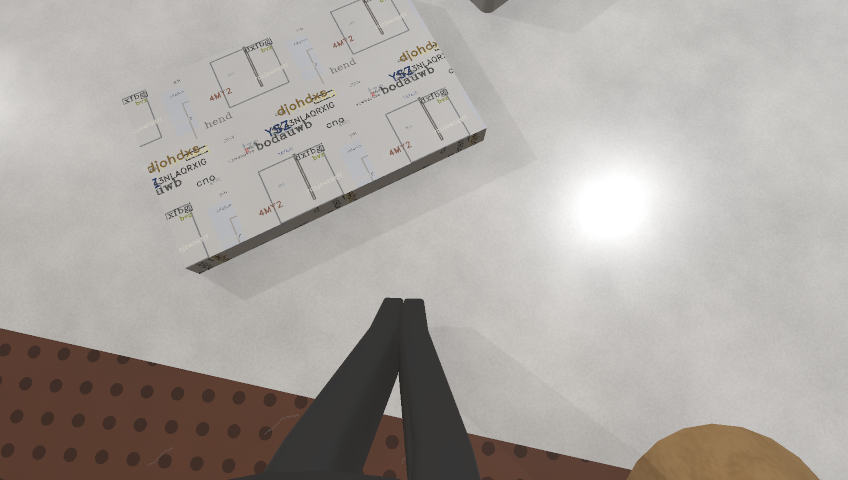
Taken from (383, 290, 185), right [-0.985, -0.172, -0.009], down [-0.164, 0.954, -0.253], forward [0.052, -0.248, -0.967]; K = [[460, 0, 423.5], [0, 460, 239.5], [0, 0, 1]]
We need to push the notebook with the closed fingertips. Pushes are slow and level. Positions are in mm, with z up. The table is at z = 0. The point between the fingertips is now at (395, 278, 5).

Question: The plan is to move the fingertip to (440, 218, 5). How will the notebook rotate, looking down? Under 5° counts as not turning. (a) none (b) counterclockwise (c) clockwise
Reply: a

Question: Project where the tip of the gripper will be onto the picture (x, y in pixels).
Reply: (324, 162)

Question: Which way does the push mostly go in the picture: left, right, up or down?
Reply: up

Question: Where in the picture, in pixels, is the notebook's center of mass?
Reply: (304, 117)

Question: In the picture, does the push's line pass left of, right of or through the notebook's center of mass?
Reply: Through it

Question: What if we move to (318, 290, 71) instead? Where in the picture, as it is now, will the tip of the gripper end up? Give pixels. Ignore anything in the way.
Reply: (705, 411)

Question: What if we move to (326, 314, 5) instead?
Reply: (574, 457)
